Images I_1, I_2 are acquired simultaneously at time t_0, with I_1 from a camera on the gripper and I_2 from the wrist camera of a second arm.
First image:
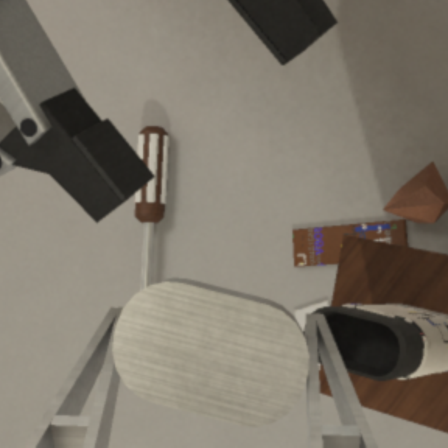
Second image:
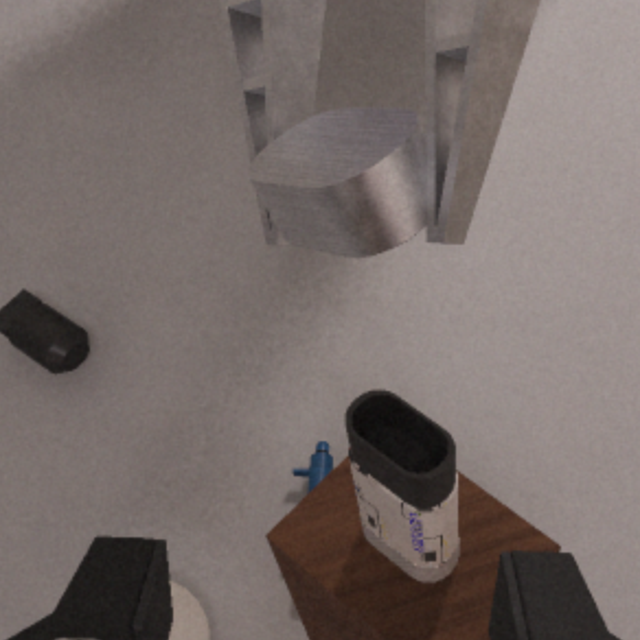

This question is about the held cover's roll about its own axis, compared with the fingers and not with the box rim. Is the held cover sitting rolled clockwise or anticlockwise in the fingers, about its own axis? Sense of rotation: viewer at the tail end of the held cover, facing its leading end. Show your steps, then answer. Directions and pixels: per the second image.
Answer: Across its leading end, its midline runs from (318,252) to (405,177)
Square in the fingers, that would run from (326,253) to (396,177)
So it's rolled about 12° clockwise
Answer: Clockwise
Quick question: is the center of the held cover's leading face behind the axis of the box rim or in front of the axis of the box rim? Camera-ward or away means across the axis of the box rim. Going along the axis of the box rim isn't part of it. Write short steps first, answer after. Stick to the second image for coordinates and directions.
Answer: The second image: leading end at (362,214), box rim at (399,433)
The first image: leading end at (215,343), box rim at (353,343)
Let g be the gap along the axis, d the offset away from the second image's camera, and s the offset to the right in the second image
s ≈ -2.3 mm
In the second image it looks 34.5 mm out along the axis: 0.52 g + 0.86 d + 0.01 s = 34.5
In the first image it looks 24.3 mm out along the axis: 0.37 g - 0.44 d + 0.82 s = 24.3
Solving: g = 68.9 mm, d = -1.5 mm
Answer: In front
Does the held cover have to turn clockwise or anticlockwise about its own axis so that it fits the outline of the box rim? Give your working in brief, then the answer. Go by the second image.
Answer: Across its leading end, its midline runs from (318,252) to (405,177)
Matched to the box rim, that would run from (319,252) to (404,177)
So it's rolled about 2° clockwise
Answer: Anticlockwise
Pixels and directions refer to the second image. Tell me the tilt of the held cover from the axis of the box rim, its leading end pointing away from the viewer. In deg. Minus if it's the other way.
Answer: -20
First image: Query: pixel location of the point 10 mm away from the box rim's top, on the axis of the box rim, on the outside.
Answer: (337,344)
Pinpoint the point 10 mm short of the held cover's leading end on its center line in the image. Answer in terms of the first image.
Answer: (211,351)
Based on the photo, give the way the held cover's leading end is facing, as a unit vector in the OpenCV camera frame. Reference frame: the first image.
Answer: [0.03, 0.18, 0.98]
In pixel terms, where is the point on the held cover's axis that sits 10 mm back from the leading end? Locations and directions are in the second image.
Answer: (334,158)
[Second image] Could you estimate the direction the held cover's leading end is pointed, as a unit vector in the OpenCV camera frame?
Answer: [0.44, 0.69, 0.58]
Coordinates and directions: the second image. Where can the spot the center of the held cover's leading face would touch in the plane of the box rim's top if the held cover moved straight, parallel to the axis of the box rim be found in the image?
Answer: (389,438)
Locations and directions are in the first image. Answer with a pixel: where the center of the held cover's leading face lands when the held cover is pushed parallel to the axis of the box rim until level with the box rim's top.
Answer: (357,333)
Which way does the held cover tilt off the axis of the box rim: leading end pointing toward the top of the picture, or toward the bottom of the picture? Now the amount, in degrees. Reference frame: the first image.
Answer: Up, 7°
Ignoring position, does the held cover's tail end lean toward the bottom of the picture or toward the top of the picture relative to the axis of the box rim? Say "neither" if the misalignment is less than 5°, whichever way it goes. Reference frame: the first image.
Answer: Down
